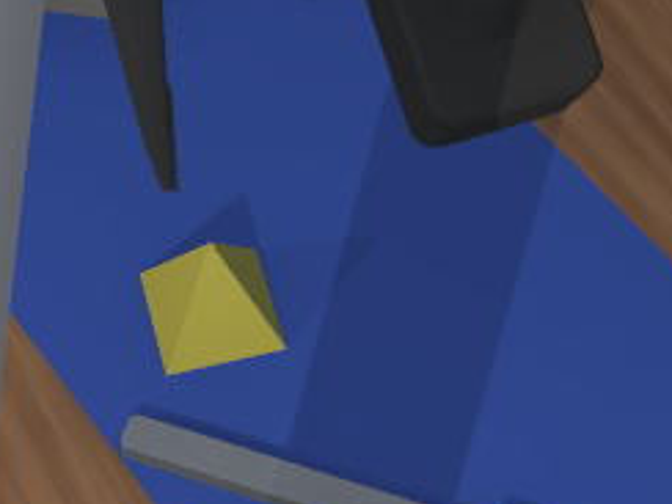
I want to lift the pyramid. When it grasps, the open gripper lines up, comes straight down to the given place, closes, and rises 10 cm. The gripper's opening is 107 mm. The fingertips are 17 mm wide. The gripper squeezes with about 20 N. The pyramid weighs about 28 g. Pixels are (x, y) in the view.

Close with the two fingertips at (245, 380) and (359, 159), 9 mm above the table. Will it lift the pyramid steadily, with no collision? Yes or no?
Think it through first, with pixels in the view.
Way in: clear.
The fingers overlap it by 10 mm from their tips.
They only catch its edge, so the first finger pushes it aside.
Answer: No
